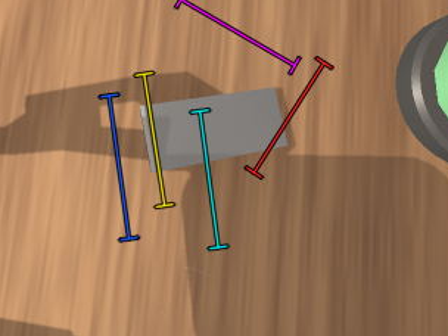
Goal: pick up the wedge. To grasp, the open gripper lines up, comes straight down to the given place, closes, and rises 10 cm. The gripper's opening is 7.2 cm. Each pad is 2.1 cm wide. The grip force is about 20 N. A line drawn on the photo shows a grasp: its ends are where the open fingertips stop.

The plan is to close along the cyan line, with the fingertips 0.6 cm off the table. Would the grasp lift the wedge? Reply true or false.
false
